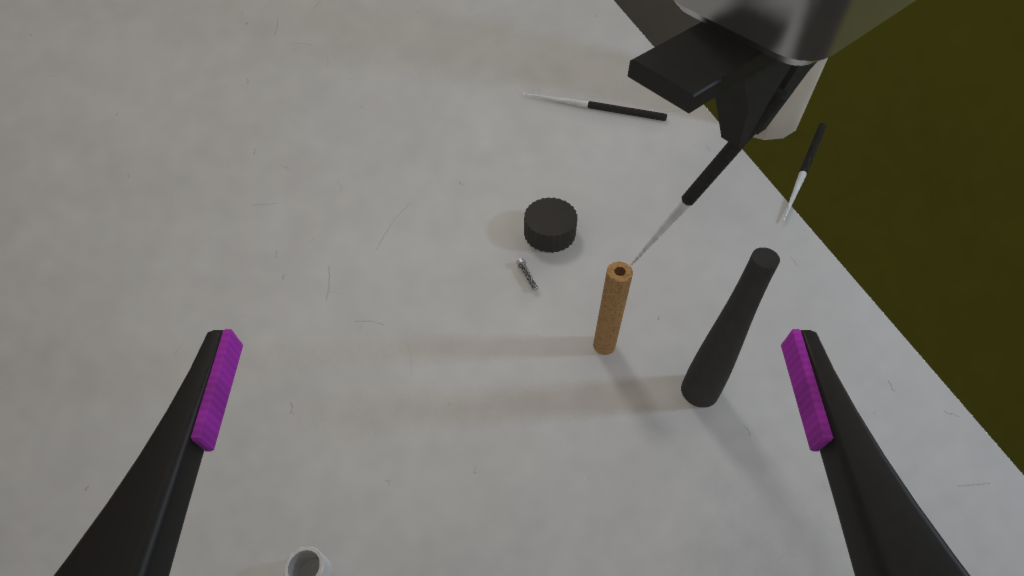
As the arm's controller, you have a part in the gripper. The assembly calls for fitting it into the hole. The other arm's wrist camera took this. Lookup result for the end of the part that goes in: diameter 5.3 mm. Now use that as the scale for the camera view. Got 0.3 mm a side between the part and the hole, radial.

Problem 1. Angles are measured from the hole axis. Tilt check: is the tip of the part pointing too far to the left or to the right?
left
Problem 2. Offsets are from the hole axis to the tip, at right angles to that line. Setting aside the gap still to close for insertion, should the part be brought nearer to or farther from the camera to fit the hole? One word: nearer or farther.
nearer
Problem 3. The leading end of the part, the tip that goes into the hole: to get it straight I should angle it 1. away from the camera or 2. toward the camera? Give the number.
2
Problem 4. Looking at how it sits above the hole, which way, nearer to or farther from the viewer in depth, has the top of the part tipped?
Toward the viewer
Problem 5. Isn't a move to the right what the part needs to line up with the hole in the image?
No
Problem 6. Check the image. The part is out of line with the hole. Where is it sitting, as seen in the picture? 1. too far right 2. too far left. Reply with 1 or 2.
1
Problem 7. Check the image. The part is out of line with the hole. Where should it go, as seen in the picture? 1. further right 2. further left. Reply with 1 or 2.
2
